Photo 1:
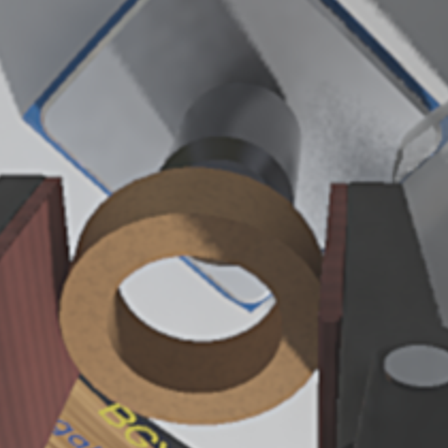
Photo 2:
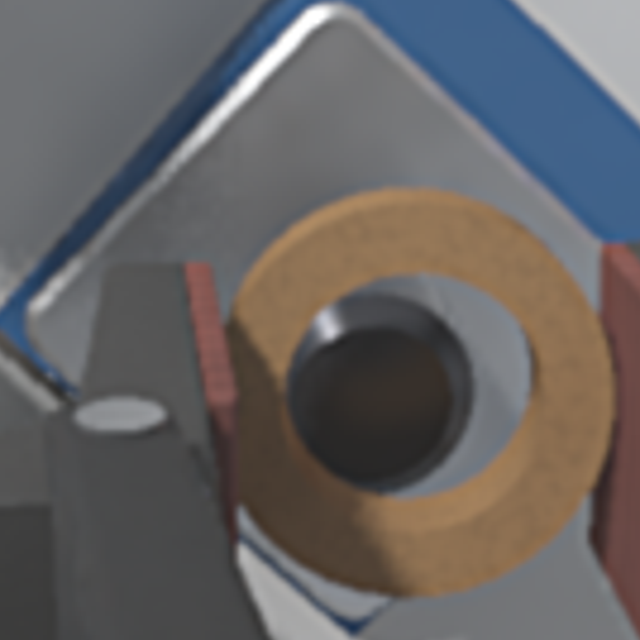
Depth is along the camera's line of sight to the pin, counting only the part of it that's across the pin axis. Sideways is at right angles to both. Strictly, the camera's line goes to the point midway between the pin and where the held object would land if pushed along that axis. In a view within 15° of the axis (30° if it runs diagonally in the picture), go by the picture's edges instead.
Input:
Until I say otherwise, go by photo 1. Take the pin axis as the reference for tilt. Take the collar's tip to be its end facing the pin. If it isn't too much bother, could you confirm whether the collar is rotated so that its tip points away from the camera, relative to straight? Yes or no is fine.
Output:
No
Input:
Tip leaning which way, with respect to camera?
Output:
Toward the camera.
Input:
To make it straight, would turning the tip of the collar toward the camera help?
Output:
No
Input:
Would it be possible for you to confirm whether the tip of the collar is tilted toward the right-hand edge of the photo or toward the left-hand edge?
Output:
It is tilted toward the left-hand edge.
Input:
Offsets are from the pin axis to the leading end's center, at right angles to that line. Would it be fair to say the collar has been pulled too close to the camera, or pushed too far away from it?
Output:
pushed
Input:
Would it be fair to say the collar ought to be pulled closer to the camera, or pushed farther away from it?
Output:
pulled
